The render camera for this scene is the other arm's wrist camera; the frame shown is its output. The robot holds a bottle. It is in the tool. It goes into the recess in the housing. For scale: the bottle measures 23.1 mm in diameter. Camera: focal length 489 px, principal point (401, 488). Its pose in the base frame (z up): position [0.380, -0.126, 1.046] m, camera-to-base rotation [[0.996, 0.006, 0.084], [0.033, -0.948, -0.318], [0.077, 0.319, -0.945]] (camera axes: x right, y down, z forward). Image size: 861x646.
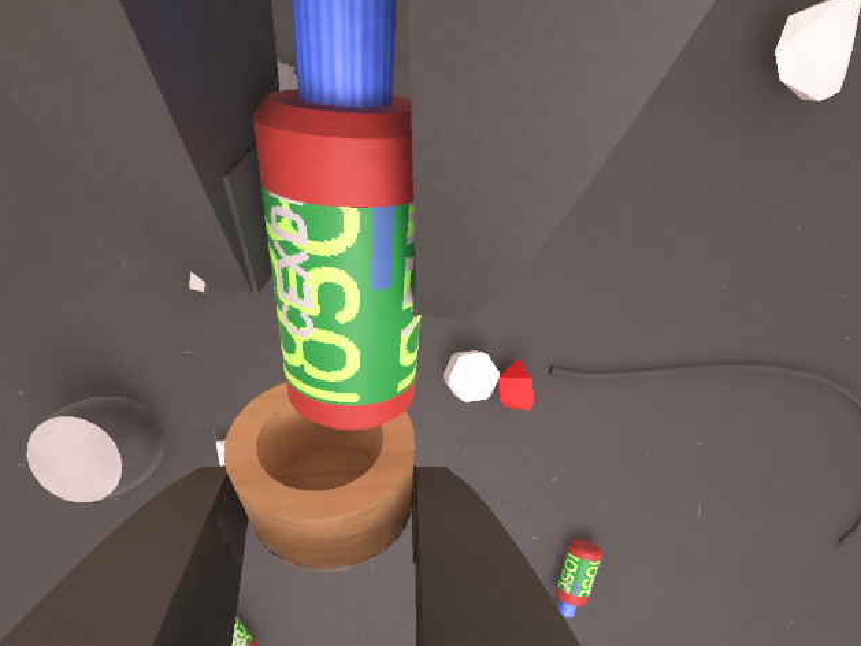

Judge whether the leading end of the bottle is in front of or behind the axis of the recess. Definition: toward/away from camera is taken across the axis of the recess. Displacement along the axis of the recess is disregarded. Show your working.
Leading end at (351, 398), recess at (320, 439)
Gap along the axis ≈ 14.7 mm
Pushed straight in, it lands at (357, 449)
Its miss has a component of 15.1 px toward the viewer
Scale that way ≈ 3.56 px/mm
Offset = 15.1 / 3.56 = 4.2 mm
Final answer: In front
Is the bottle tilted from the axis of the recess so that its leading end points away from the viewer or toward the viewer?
Toward
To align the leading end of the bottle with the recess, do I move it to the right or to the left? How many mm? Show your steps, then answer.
Leading end at (351, 398), recess at (320, 439)
Gap along the axis ≈ 14.7 mm
Pushed straight in, it lands at (357, 449)
Its miss has a component of 34.8 px to the right
Scale that way ≈ 4.71 px/mm
Offset = 34.8 / 4.71 = 7.4 mm
Final answer: Left, 7.4 mm
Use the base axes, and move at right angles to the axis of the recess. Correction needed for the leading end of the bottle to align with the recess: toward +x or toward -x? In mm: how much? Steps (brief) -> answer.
Move to the right ≈ -7.4 mm, along [0.99, 0.14, -0.08]
Move away from the viewer ≈ 4.3 mm, along [-0.15, 0.57, -0.80]
x: -7.4 × 0.99 + 4.3 × -0.15 = -8.0 mm
Final answer: -x, 8.0 mm
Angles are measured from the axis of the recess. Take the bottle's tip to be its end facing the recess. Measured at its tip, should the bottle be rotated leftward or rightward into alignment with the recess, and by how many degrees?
Rightward, 5°
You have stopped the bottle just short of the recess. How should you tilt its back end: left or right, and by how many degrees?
Left, 5°
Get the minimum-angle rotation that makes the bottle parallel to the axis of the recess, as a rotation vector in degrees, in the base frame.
[10, -2, 3]
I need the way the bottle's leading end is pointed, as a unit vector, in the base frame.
[0.01, -0.90, -0.44]
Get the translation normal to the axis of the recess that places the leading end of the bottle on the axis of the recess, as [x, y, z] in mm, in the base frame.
[-7.9, 1.4, -2.8]
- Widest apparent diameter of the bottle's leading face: 102 px
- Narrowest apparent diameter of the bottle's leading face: 58 px
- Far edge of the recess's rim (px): (314, 395)
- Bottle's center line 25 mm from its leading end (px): (349, 260)
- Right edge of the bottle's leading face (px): (401, 395)
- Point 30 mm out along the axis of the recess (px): (295, 319)
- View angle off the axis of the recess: 42 degrees
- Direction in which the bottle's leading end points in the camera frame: [-0.06, 0.71, 0.70]
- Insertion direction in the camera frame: [0.00, 0.58, 0.82]
